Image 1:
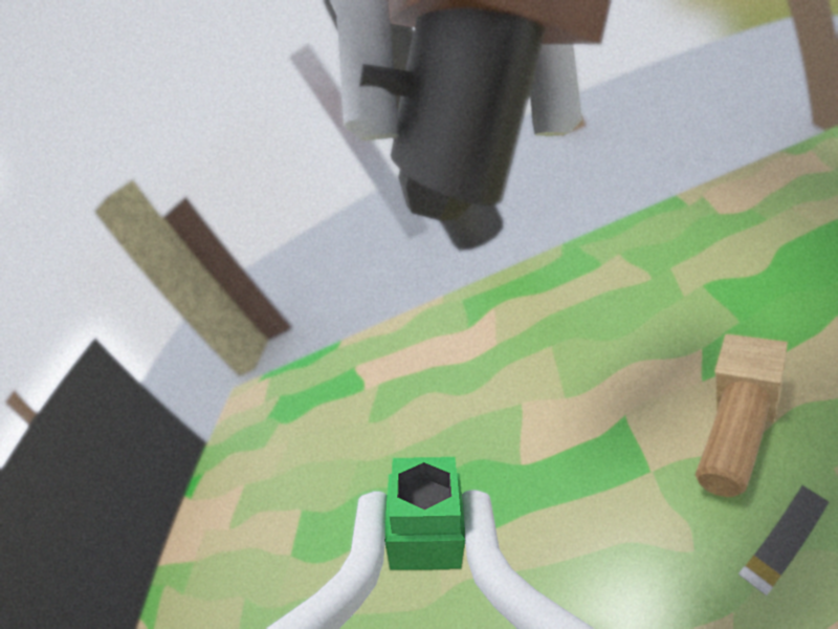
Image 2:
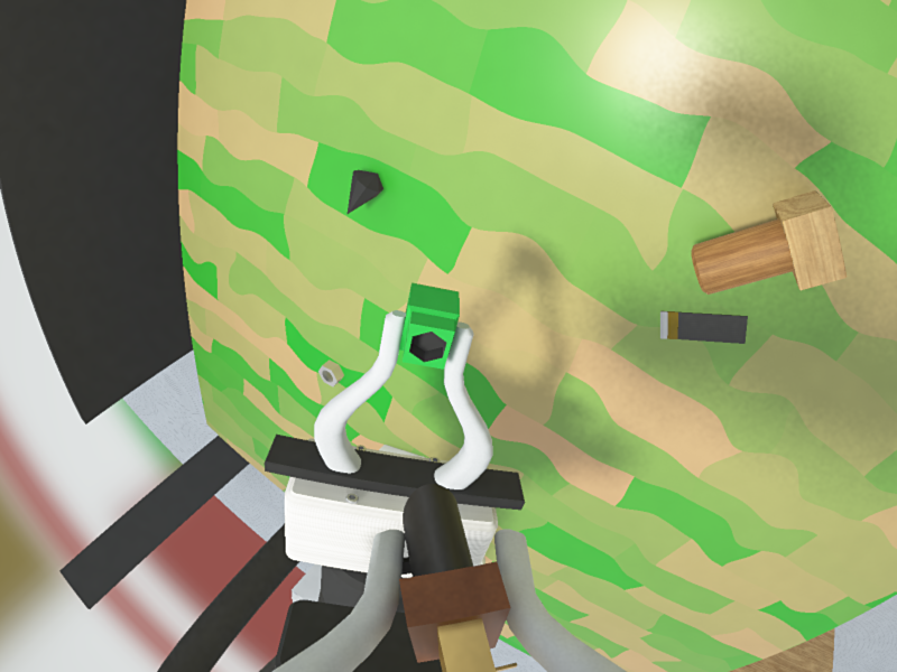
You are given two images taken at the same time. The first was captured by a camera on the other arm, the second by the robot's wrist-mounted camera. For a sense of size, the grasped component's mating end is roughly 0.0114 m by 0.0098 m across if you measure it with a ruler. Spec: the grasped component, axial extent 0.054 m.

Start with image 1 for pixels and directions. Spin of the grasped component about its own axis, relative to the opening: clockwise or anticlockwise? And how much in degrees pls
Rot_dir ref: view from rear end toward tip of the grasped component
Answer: Anticlockwise, 12.7°

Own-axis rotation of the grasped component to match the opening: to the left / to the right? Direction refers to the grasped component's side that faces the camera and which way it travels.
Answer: Left

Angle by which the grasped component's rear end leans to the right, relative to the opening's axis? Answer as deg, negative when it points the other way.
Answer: 11.9

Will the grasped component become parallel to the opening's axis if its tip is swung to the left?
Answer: No

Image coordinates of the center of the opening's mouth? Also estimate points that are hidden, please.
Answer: (424, 485)

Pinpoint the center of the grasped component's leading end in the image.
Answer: (431, 211)

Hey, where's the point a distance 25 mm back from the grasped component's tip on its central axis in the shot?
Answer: (470, 31)

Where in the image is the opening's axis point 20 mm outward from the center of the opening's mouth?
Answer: (423, 419)

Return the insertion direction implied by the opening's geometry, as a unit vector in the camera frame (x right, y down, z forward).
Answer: [0.02, 0.86, 0.51]

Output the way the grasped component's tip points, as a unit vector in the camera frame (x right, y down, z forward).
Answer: [-0.19, 0.85, 0.50]

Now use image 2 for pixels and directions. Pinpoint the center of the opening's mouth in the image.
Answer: (427, 347)

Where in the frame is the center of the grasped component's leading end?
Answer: (426, 498)

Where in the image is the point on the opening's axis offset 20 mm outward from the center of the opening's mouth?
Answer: (425, 388)

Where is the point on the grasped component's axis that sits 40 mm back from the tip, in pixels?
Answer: (463, 661)

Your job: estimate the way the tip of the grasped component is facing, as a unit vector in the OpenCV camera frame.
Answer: [-0.20, -0.61, 0.77]

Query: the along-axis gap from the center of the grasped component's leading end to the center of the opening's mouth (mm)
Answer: 58.4 mm

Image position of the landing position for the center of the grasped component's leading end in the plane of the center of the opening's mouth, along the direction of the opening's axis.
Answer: (432, 347)

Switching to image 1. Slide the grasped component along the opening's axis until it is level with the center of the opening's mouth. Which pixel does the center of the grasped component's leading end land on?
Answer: (432, 483)
